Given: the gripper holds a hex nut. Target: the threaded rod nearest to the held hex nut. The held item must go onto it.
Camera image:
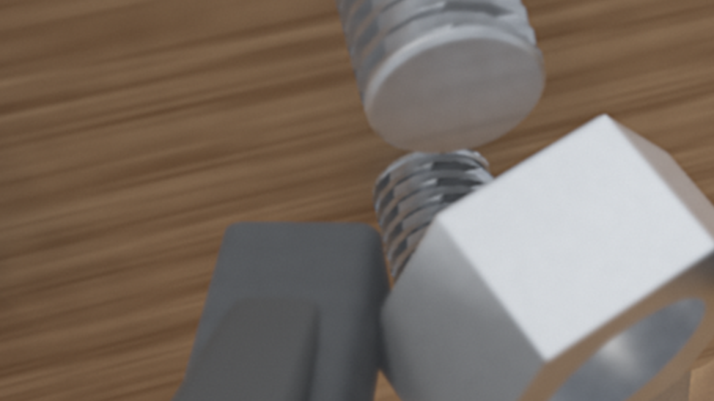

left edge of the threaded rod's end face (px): (369, 125)
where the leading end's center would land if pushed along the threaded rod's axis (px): (478, 113)
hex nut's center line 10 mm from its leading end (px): (619, 368)

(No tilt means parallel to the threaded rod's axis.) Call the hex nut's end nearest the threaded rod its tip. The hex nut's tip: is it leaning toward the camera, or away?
toward

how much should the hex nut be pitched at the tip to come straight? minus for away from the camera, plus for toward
-10°

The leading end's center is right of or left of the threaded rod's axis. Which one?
right

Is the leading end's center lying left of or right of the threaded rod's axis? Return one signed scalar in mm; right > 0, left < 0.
0.9
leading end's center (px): (518, 240)

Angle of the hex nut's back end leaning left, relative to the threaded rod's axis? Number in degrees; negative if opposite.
-19
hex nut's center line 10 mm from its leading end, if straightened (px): (564, 383)

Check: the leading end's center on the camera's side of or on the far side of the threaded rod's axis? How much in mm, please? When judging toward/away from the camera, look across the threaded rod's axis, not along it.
far side, 2.2 mm

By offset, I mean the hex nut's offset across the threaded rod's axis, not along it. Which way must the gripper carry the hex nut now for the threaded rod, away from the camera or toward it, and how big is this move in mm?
Toward the camera, 2.2 mm.
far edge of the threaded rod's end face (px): (475, 150)
